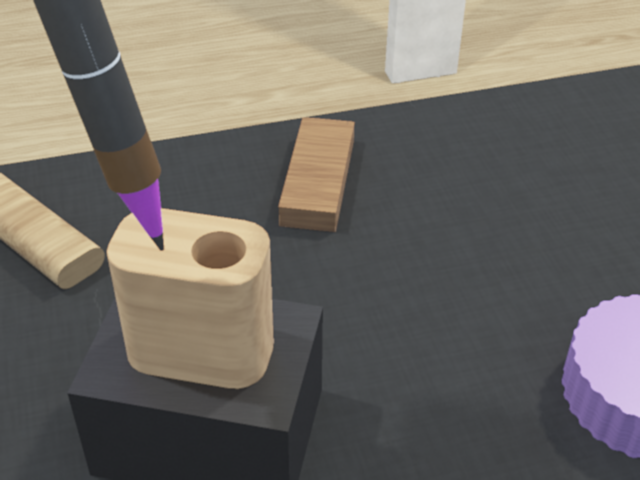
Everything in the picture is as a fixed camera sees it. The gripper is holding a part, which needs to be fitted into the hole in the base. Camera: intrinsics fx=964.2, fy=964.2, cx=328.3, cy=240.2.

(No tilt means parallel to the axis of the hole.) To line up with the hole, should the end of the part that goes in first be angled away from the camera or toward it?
away

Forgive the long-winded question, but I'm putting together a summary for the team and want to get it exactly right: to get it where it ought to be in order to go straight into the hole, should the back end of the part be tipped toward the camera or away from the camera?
Toward

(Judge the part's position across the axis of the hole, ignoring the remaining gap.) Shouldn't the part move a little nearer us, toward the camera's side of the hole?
No

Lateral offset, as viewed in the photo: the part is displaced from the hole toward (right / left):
Left

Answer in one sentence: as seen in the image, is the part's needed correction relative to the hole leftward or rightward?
Its needed correction is rightward.

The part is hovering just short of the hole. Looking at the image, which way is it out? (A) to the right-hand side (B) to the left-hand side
B

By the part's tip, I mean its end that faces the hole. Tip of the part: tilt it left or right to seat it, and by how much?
Left by 10°

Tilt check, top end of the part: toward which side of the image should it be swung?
Right

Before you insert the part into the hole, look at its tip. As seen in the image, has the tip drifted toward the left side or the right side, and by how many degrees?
The right side, 10 degrees
